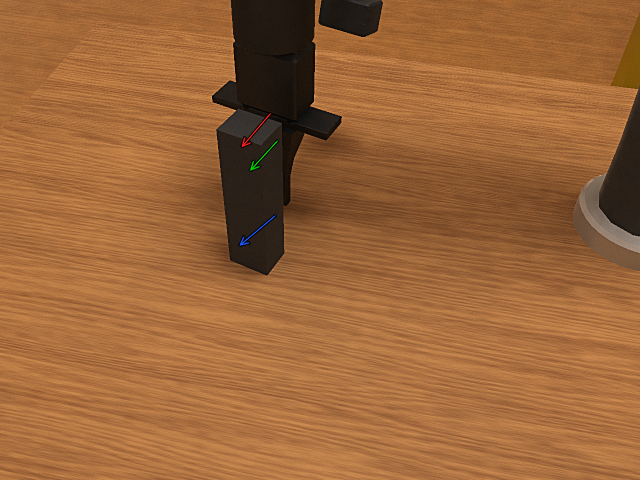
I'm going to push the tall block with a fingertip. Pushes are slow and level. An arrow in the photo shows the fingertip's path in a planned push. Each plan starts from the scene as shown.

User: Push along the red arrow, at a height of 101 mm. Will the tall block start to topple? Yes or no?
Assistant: Yes

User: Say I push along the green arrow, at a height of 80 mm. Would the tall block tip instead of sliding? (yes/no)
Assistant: yes
